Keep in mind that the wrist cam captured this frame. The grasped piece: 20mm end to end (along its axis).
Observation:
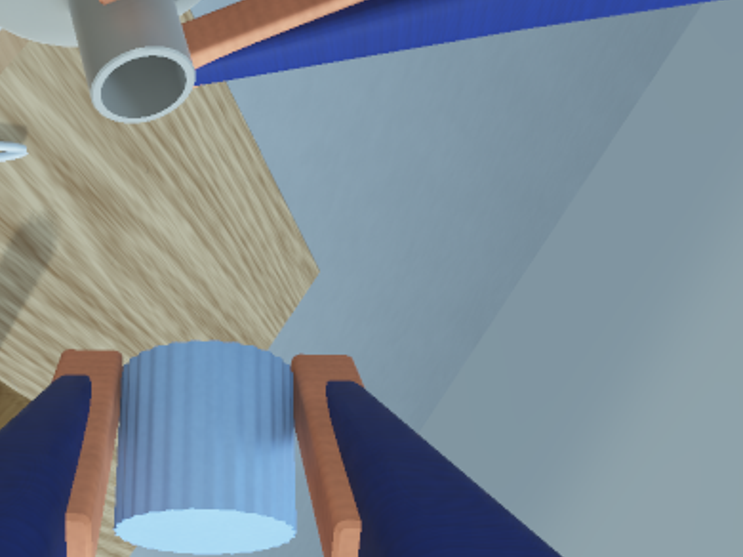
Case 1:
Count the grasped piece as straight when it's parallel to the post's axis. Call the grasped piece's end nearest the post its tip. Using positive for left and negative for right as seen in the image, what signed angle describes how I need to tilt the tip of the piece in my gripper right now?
14.3°

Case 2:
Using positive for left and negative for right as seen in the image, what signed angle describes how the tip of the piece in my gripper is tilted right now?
-14.3°

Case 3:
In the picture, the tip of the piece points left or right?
right

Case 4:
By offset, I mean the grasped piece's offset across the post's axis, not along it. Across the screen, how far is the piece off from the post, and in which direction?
1.9 mm to the left

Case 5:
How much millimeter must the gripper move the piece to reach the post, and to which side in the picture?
1.9 mm to the right

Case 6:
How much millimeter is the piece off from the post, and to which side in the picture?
1.9 mm to the left

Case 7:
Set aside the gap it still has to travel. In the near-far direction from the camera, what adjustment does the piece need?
Move it farther from the camera.

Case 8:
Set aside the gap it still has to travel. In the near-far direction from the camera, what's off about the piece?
It's too near the camera.

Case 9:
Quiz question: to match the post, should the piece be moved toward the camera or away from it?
Away from it
